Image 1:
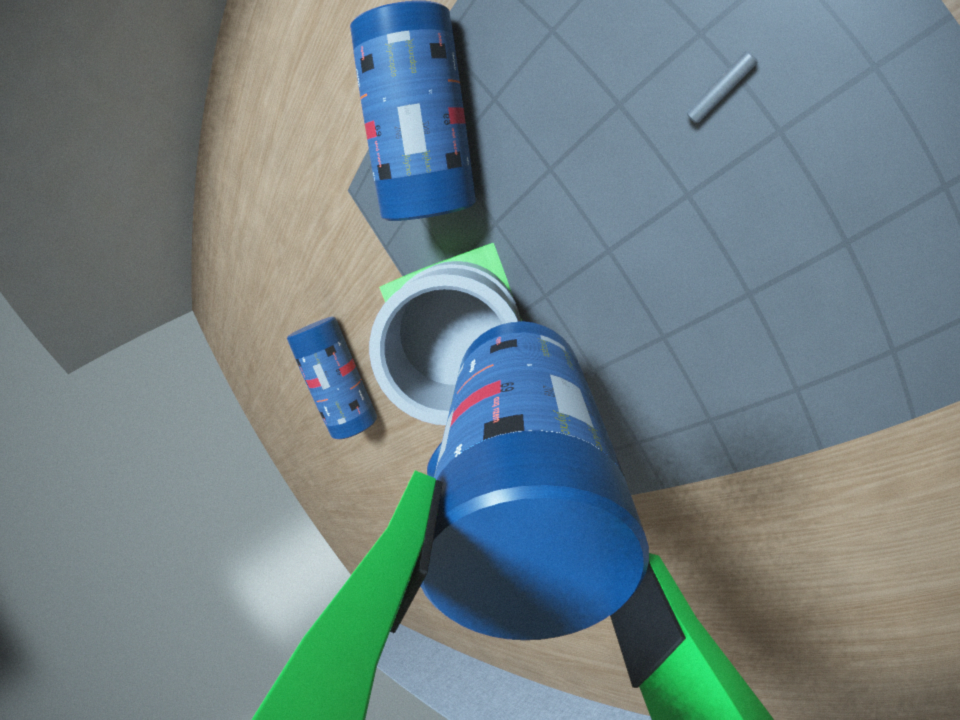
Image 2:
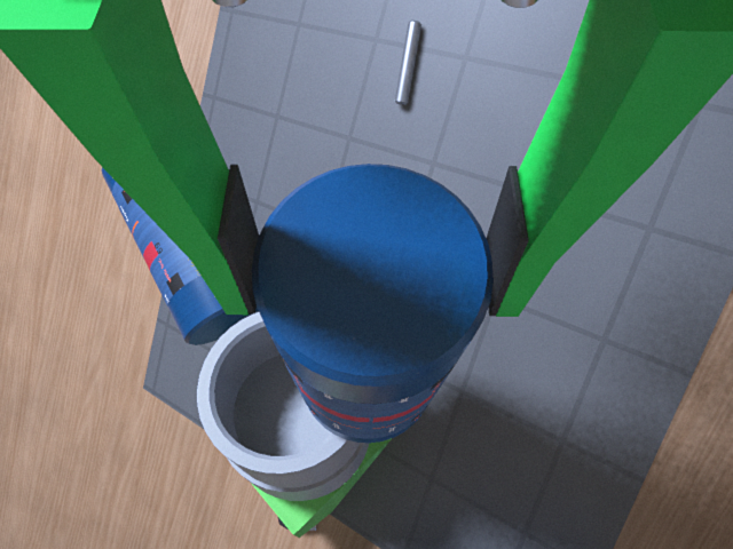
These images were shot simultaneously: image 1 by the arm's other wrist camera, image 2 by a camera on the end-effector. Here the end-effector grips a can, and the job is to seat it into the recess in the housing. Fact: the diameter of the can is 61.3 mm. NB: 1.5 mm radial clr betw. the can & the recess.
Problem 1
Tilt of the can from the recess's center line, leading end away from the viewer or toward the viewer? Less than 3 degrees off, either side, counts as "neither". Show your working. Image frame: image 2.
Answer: Leading end at (366, 375)
50 mm back along its center line: (368, 346)
If it were straight, that would be at (366, 334)
The difference has a component of 12.2 px toward the viewer
At about 2.45 px/mm, that's 12.2 / 2.45 = 5.0 mm
Its tail end leans asin(5.0 / 50) = 6° that way, so its leading end points away from the viewer
=> away
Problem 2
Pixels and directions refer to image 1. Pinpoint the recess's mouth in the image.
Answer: (445, 353)
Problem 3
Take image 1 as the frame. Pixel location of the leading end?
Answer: (519, 378)
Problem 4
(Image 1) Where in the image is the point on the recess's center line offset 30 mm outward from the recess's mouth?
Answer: (439, 370)
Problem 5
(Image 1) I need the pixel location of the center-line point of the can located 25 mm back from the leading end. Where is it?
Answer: (521, 400)
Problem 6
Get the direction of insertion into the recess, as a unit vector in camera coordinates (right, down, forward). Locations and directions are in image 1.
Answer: [0.01, -0.28, 0.96]
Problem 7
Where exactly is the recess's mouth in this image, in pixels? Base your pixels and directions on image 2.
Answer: (282, 384)
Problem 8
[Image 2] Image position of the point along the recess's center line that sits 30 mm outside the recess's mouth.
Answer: (273, 362)
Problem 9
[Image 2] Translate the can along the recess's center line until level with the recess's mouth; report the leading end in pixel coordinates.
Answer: (366, 377)
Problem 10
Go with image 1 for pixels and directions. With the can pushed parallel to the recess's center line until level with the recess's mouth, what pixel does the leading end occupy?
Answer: (519, 376)
